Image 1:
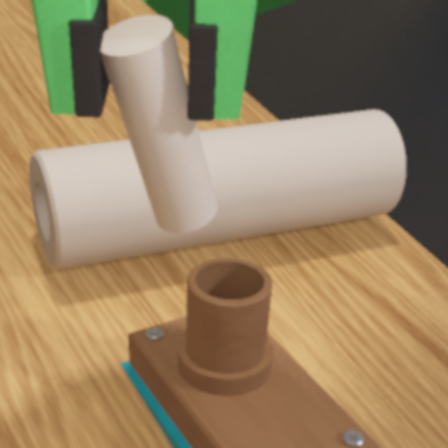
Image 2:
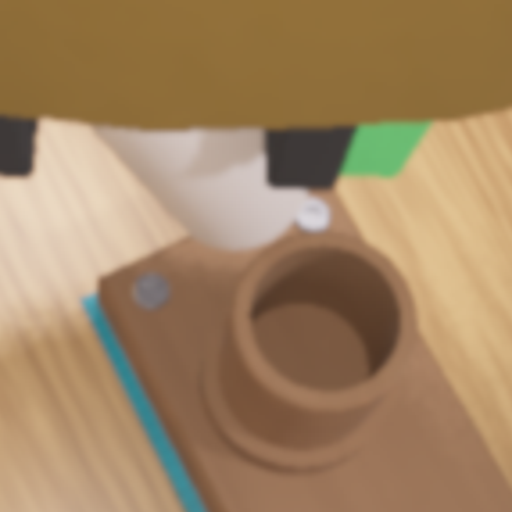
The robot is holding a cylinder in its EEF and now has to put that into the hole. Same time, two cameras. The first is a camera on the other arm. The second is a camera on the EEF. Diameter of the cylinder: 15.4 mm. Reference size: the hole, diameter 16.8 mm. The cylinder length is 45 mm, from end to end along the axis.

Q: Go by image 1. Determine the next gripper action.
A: Tilt the cylinder's tail end 14 degrees right and 10 degrees away from the camera, pivoting on its tip. Move the cylinder 1.12 cm right and 1.06 cm toward the camera. Then guide it straight in.
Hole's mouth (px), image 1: [229, 280]
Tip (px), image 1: [186, 212]
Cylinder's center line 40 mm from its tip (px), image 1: [142, 60]
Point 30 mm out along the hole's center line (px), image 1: [237, 164]
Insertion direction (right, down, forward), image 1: [-0.03, 0.77, 0.64]
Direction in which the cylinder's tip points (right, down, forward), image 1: [0.21, 0.63, 0.74]
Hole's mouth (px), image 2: [326, 317]
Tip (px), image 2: [236, 176]
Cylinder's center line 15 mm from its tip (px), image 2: [209, 133]
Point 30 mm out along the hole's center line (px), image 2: [378, 208]
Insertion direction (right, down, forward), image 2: [-0.02, 0.47, 0.88]
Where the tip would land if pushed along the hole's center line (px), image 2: [227, 221]
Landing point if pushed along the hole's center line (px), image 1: [185, 254]
